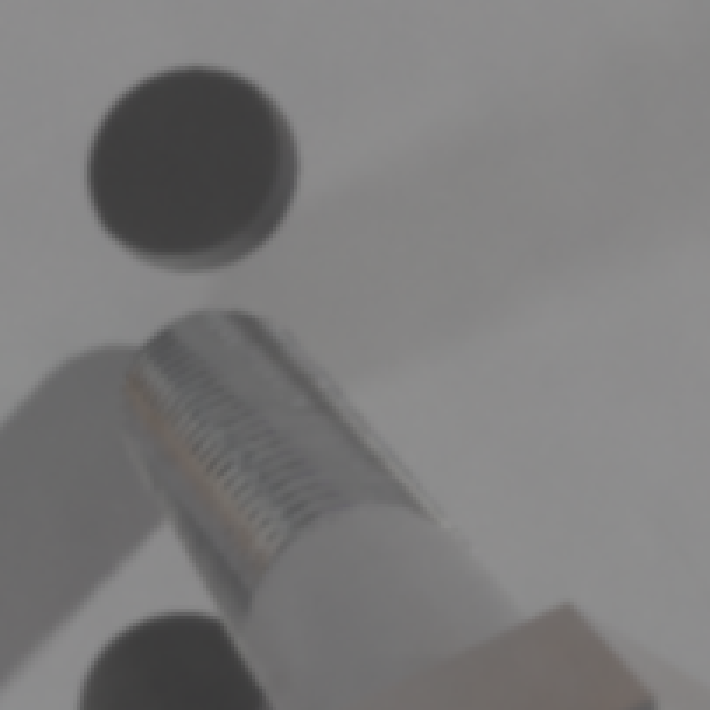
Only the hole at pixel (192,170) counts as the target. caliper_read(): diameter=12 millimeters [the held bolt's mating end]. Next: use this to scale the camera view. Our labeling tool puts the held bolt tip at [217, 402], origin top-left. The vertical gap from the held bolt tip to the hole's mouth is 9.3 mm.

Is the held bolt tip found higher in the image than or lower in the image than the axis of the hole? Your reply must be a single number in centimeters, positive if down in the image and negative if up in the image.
1.22
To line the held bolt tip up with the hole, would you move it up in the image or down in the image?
up
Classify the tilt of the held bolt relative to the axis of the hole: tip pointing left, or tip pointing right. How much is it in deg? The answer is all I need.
right, 2 deg
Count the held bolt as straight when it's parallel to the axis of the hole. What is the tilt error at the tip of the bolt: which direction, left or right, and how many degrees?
Right, 2°
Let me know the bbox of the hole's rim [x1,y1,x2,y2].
[88, 67, 298, 272]
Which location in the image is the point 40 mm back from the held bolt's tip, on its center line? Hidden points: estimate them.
[374, 629]
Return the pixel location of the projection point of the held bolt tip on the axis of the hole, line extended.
[227, 200]
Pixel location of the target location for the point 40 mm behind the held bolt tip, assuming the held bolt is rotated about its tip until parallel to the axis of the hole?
[408, 626]
